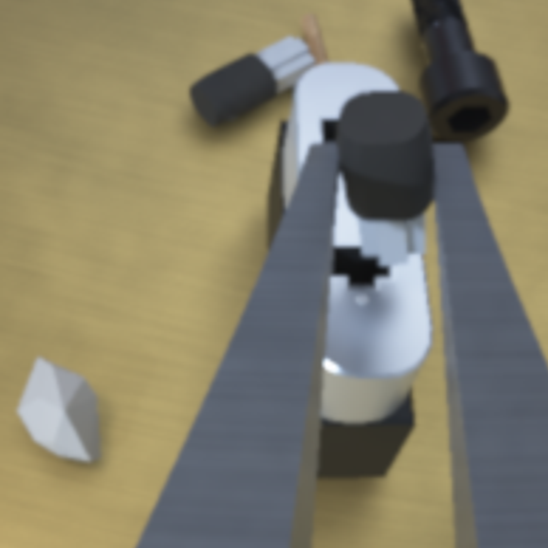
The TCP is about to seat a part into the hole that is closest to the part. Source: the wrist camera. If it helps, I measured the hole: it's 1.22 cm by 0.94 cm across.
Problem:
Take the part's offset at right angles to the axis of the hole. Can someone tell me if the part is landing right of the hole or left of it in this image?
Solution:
It's landing right of it.

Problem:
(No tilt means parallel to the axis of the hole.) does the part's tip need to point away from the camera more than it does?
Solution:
no

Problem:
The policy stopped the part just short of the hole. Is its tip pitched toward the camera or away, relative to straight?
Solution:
Its tip is pitched away from the camera.

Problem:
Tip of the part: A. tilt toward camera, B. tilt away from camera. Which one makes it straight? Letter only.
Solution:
A

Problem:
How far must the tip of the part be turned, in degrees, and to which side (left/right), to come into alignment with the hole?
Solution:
13.6 degrees, left

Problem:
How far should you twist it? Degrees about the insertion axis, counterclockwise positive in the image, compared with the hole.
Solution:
+5.4

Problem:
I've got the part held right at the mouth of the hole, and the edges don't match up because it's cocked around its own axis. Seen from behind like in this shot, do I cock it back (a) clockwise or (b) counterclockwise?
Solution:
b

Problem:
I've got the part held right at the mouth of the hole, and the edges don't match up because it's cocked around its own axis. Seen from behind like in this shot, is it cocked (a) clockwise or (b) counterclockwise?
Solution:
a
